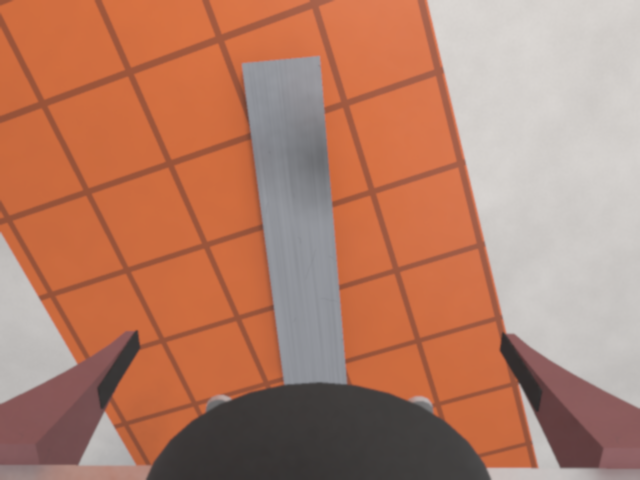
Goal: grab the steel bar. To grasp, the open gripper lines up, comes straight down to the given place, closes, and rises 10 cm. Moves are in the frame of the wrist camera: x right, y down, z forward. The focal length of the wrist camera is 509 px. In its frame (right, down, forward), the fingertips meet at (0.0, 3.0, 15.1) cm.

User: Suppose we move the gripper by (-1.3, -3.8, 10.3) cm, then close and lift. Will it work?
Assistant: Yes
